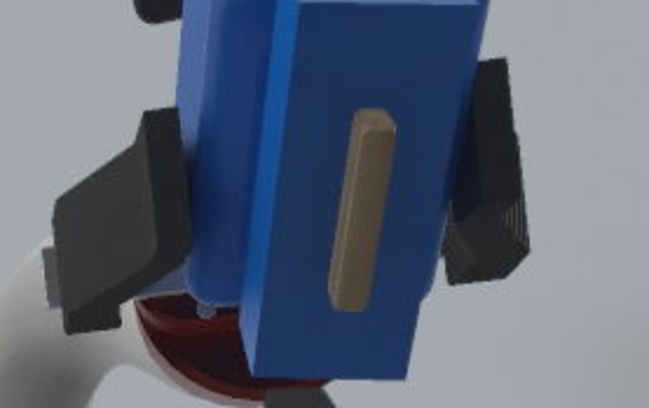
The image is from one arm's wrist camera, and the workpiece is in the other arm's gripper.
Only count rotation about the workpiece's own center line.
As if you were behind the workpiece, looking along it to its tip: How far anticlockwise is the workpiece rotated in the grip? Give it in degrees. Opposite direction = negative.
9.8
